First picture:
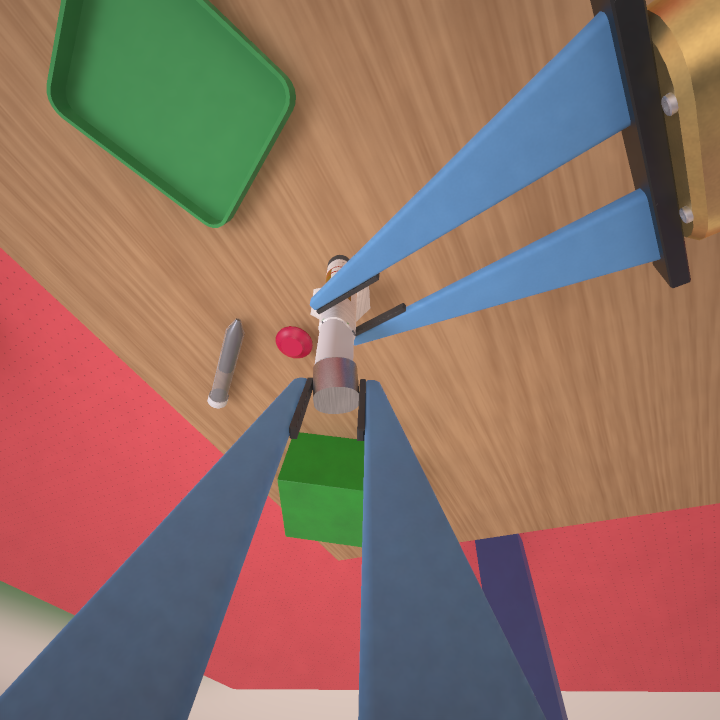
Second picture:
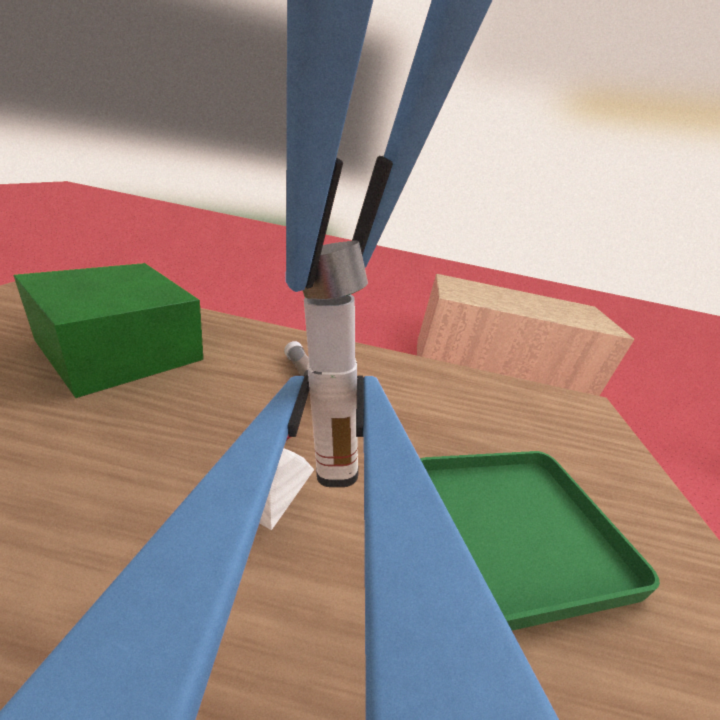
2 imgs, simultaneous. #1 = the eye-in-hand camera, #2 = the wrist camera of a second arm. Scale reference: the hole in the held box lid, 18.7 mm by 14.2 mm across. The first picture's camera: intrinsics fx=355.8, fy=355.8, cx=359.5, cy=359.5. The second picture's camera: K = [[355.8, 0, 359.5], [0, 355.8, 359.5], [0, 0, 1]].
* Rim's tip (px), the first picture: (333, 371)
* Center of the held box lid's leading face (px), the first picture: (335, 372)
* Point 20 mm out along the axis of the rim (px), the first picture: (330, 410)
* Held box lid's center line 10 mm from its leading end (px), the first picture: (336, 394)
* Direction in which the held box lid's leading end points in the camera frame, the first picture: [-0.08, -0.83, 0.56]
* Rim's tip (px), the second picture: (329, 298)
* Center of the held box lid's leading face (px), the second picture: (335, 289)
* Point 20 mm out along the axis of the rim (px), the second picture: (326, 236)
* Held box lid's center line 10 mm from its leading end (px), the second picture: (327, 258)
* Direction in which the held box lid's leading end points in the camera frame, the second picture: [0.22, 0.87, 0.43]
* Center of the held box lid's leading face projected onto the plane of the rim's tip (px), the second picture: (336, 302)
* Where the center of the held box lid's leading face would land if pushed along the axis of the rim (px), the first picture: (335, 364)

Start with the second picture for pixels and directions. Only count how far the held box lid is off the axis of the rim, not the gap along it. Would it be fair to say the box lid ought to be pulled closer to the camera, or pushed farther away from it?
pushed

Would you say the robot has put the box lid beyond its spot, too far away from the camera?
No

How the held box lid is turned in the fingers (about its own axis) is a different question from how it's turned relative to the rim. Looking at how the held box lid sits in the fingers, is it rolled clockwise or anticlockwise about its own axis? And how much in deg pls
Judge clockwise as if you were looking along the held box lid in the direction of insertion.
Clockwise, 1°

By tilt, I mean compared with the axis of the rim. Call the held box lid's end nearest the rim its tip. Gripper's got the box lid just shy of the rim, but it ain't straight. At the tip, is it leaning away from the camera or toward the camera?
Toward

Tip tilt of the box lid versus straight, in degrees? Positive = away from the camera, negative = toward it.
-5°

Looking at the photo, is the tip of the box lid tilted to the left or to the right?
To the right.

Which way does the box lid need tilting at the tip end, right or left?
Left

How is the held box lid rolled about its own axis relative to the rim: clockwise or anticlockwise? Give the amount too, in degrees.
Clockwise, 39°

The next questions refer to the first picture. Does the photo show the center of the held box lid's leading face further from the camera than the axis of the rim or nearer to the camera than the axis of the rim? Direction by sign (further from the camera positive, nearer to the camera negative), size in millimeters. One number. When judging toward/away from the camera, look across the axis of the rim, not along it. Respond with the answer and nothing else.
-4.2

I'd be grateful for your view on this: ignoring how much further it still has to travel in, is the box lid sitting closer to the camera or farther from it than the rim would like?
closer

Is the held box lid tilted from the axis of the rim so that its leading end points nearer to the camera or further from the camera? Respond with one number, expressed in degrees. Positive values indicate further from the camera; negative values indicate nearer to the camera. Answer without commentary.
-12

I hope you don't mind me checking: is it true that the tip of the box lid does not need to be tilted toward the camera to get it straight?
Yes

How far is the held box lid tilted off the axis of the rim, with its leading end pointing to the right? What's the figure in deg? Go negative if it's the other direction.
-6
